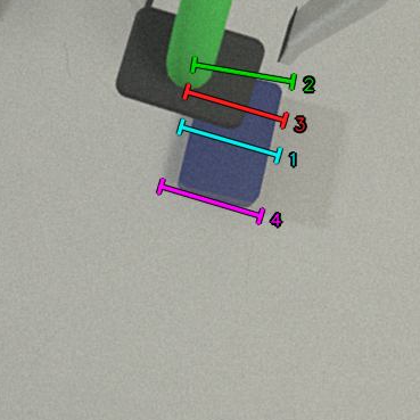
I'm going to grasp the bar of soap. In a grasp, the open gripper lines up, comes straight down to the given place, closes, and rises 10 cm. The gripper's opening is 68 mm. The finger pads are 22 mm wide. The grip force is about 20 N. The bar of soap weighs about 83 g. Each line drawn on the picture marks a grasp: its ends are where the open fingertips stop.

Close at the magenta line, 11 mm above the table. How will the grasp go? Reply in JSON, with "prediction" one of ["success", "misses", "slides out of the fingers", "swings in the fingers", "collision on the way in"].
{"prediction": "success"}
